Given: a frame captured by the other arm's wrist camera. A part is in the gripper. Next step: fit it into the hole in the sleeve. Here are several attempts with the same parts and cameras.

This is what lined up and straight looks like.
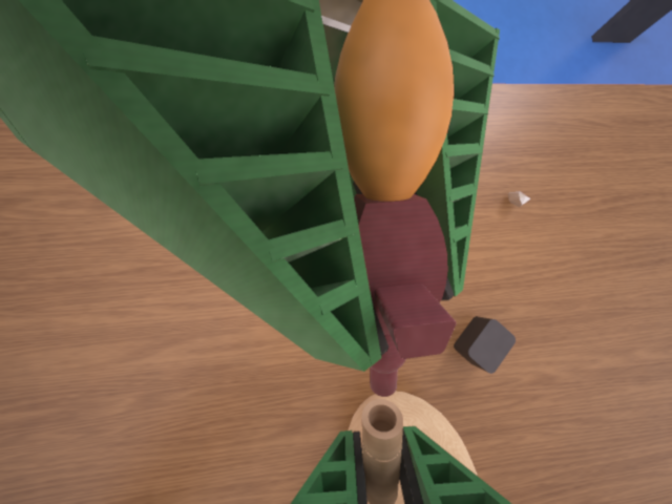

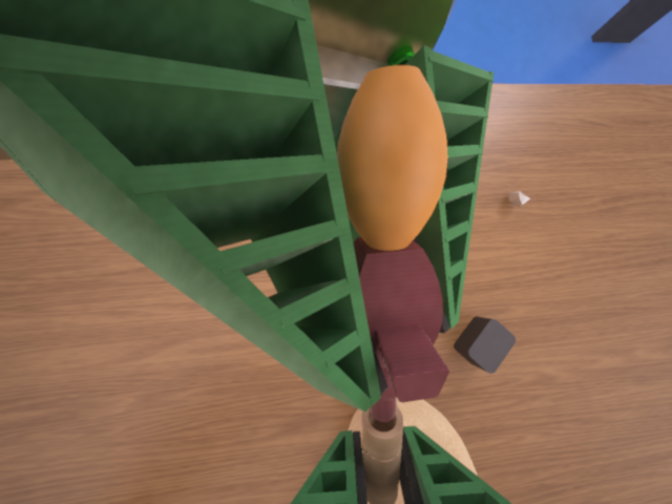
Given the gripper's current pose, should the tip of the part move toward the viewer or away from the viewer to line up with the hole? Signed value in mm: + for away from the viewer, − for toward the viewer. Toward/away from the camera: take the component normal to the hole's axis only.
0.2

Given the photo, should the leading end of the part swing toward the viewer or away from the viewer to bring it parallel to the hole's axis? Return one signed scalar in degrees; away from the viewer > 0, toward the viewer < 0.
0
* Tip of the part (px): [382, 410]
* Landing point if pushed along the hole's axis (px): [382, 418]

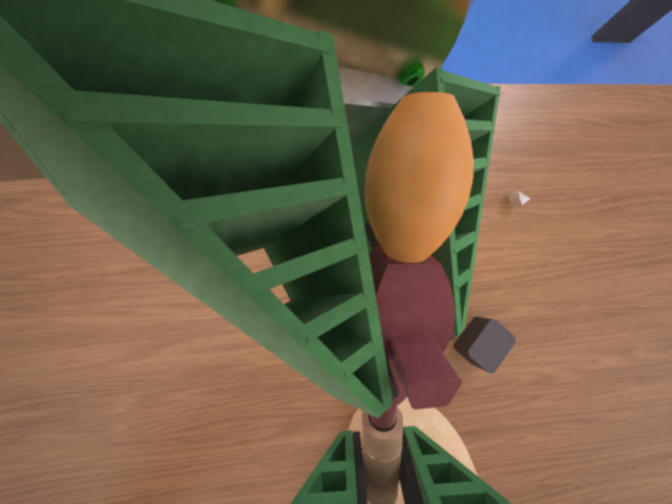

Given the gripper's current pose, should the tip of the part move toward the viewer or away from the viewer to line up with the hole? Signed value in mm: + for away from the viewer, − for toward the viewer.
0.0

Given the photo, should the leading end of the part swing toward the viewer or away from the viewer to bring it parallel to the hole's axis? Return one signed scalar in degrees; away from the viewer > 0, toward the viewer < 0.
2
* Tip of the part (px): [382, 416]
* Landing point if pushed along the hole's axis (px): [382, 417]

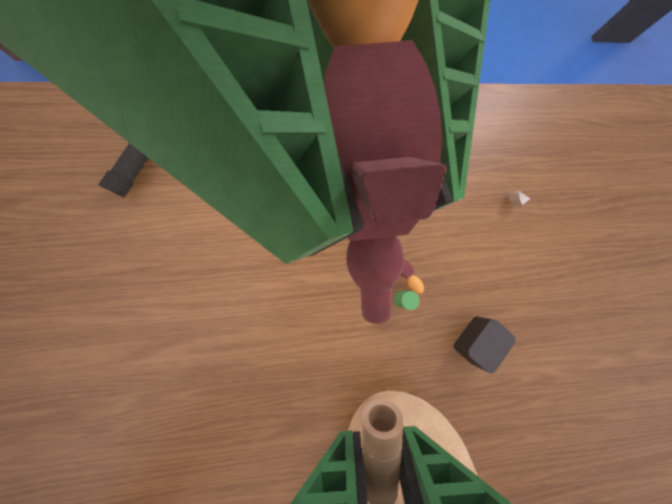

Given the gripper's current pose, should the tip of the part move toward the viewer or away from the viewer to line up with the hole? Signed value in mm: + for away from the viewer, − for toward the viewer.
-0.8

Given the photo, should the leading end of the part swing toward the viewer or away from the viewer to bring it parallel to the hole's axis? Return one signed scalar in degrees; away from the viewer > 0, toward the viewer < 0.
-3
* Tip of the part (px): [376, 314]
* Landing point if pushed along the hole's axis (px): [375, 413]

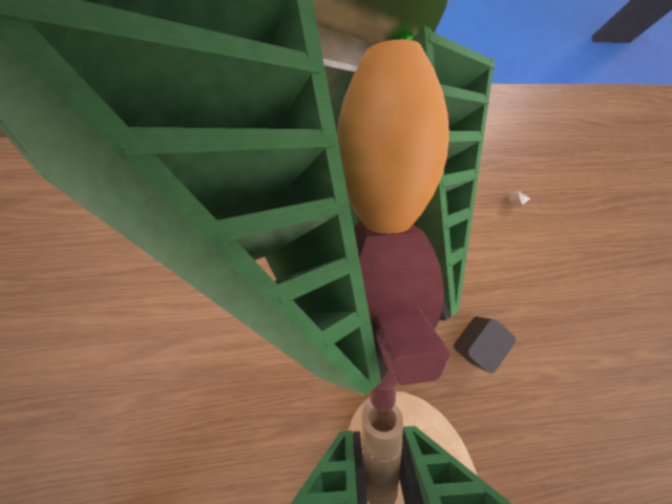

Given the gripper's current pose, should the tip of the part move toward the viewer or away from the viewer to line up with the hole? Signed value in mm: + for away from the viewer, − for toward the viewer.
-0.4

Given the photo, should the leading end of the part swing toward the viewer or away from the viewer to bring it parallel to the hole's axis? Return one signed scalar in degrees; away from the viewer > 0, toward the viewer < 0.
0
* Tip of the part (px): [382, 399]
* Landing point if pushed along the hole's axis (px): [382, 416]

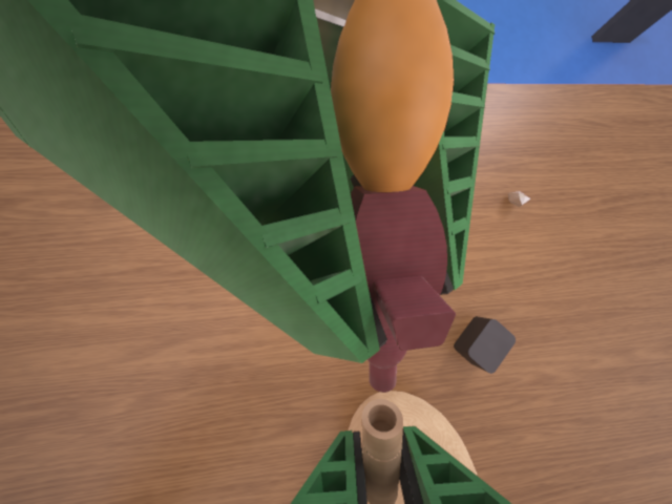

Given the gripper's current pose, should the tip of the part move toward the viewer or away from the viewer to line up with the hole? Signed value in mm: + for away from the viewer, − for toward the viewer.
0.0

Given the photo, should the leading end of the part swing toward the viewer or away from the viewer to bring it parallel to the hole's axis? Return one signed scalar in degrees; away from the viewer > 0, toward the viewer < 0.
0
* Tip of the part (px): [382, 381]
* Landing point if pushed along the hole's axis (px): [381, 417]
